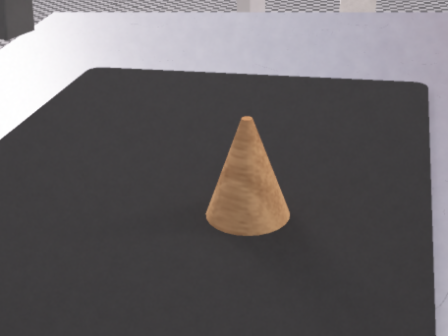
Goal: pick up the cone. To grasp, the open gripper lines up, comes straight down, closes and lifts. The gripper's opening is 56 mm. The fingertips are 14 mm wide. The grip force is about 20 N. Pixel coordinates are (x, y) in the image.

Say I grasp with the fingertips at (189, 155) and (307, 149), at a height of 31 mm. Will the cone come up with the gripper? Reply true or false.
true
